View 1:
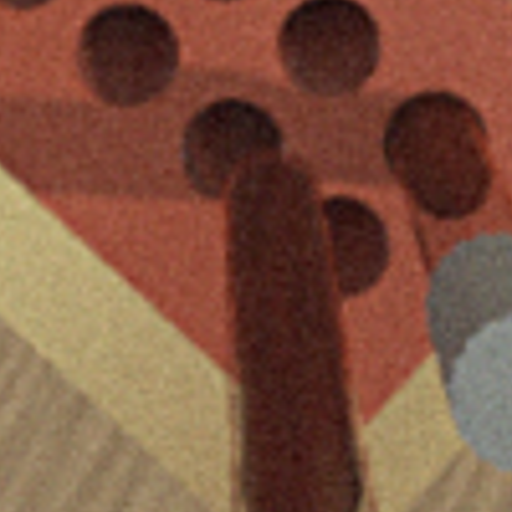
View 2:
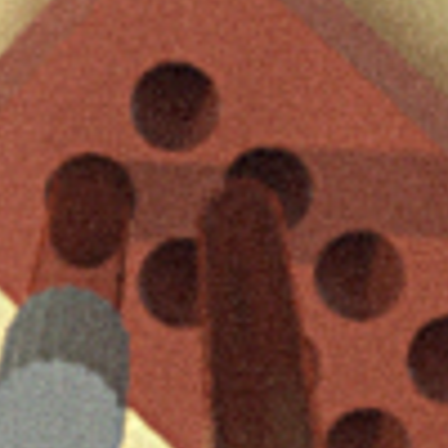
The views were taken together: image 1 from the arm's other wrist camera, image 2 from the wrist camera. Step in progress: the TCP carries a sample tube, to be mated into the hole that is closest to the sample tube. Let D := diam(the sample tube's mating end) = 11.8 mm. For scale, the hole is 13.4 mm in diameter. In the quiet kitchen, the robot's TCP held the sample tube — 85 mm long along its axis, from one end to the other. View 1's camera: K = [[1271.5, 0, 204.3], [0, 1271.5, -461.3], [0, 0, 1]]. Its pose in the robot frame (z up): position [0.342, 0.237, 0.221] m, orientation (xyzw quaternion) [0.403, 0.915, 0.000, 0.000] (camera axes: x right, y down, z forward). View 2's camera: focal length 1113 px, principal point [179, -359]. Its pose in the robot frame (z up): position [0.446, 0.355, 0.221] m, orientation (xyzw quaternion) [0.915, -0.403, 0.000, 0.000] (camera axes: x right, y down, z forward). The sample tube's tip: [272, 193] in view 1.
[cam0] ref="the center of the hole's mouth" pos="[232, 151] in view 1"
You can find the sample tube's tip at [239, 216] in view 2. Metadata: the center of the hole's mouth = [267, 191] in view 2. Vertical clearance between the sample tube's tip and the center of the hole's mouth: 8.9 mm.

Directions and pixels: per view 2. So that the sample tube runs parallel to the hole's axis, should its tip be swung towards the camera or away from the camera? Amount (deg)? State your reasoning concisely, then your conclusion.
Tip at [239, 216]
30 mm back along its center line: [254, 358]
If it were straight, that would be at [254, 358]
The difference has a component of 0.0 px towards the camera
At about 9.11 px/mm, that's 0.0 / 9.11 = 0.0 mm
Its back end leans asin(0.0 / 30) = 0° that way
Final answer: 0°
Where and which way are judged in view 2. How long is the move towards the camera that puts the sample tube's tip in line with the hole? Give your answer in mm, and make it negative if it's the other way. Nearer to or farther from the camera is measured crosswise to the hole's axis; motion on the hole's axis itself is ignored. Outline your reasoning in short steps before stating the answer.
View 2: tip at [239, 216], hole at [267, 191]
View 1: tip at [272, 193], hole at [232, 151]
Let g be the gap along the axis, d the offset away from view 2's camera, and s the offset to the right in view 2
s ≈ -4.3 mm
In view 2 it looks 2.6 mm out along the axis: 0.45 g + 0.89 d + 0.02 s = 2.6
In view 1 it looks 4.8 mm out along the axis: 0.43 g - 0.9 d + 0.08 s = 4.8
Solving: g = 8.9 mm, d = -1.5 mm
Final answer: -1.5
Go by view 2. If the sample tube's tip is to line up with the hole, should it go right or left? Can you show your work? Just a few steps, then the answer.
Tip at [239, 216], hole at [267, 191]
Gap along the axis ≈ 8.9 mm
Pushed straight in, it lands at [236, 185]
Its miss has a component of 29.9 px left
Scale that way ≈ 6.91 px/mm
Offset = 29.9 / 6.91 = 4.3 mm
Final answer: Right
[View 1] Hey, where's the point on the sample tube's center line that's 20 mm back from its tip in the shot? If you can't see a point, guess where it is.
[282, 293]
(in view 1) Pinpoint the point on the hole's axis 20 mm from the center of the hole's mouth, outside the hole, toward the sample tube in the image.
[236, 237]
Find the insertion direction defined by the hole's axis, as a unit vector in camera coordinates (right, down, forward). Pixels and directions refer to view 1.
[0.00, 0.00, 1.00]
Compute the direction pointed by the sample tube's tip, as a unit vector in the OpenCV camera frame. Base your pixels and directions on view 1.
[0.00, 0.00, 1.00]
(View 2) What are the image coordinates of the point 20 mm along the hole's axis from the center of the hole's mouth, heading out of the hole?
[279, 269]
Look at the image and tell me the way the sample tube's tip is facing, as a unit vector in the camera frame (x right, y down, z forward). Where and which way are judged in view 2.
[0.00, 0.00, 1.00]
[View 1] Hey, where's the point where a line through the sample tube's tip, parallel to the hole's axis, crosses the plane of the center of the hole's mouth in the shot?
[268, 157]
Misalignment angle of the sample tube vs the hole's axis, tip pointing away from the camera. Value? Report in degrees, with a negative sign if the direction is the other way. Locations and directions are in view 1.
0
